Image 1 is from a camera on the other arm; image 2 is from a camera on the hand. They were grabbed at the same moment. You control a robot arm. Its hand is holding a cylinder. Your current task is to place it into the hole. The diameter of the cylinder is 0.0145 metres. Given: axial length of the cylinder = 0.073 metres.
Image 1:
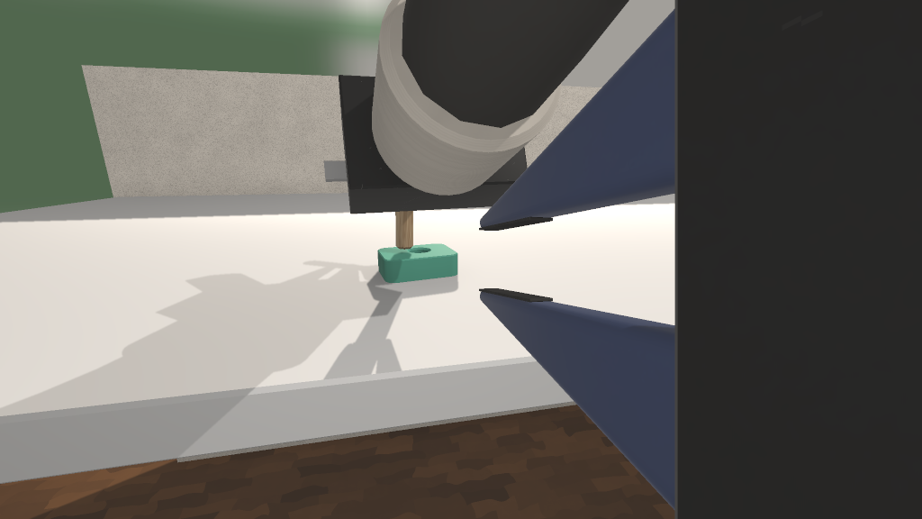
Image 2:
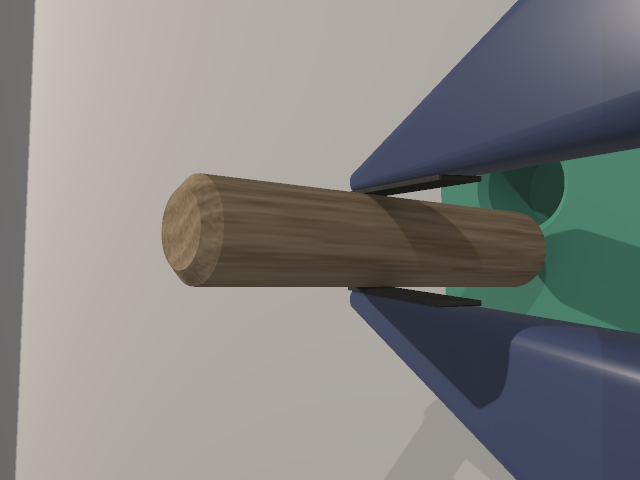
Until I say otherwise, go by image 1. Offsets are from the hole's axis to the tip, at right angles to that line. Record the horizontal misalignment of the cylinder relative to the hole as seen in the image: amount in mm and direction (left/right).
12.5 mm left

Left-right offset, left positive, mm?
12.5 mm

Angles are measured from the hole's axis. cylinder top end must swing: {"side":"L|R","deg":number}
{"side":"L","deg":1.8}

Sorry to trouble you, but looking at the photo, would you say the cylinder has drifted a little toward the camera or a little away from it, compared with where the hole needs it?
toward

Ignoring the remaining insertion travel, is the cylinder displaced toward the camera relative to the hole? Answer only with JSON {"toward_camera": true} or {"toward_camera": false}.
{"toward_camera": true}
